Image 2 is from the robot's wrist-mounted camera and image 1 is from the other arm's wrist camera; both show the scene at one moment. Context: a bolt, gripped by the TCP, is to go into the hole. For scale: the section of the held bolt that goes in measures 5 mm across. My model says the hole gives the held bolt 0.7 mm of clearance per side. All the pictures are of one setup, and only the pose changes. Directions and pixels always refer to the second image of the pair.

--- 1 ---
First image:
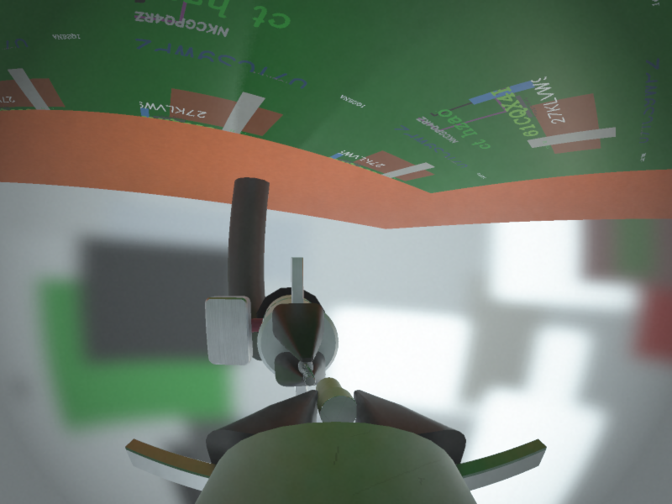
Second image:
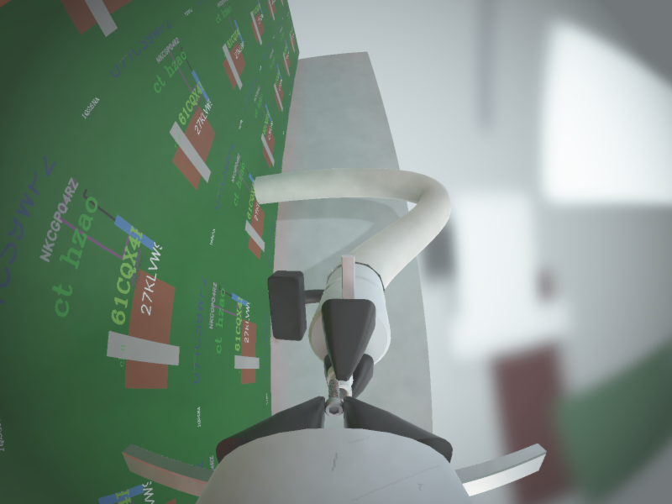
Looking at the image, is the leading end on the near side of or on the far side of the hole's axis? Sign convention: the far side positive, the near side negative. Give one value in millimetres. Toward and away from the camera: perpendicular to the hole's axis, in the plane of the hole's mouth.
-7.8

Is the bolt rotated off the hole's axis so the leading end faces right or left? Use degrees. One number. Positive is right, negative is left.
0

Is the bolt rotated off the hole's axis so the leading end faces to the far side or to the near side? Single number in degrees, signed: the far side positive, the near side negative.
0

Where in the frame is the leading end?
(334, 382)

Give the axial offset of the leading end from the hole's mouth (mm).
2.2 mm

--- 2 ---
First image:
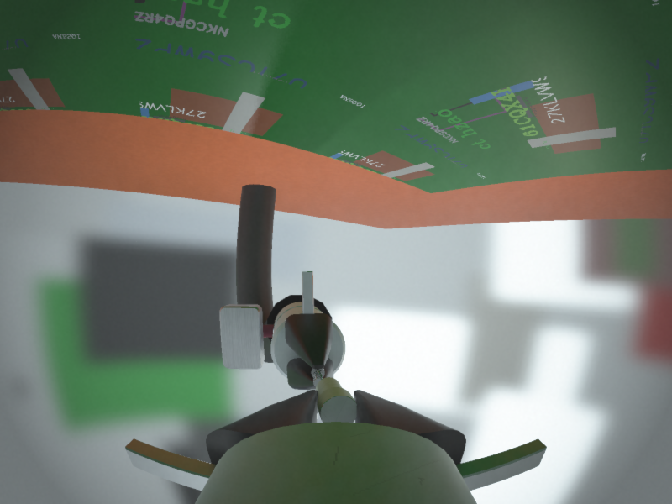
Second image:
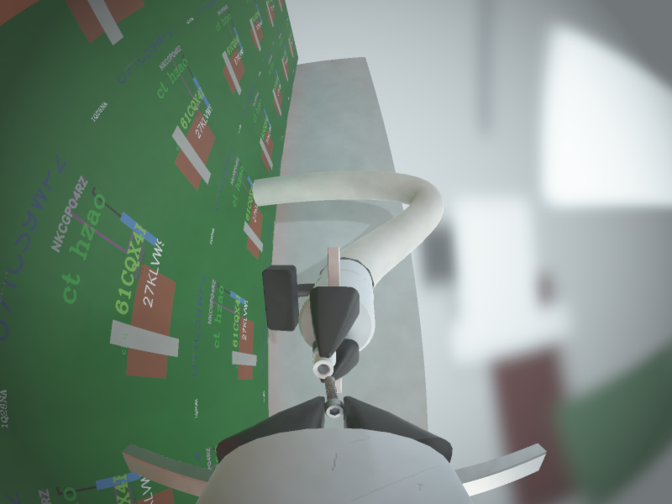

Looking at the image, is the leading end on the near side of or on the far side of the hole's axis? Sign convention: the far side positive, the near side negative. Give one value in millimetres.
-2.5

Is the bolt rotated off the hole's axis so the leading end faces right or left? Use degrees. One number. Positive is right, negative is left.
-6

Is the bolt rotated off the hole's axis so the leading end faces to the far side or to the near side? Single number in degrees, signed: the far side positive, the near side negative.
-6

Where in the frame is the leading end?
(329, 379)

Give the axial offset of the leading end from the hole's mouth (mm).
17.6 mm
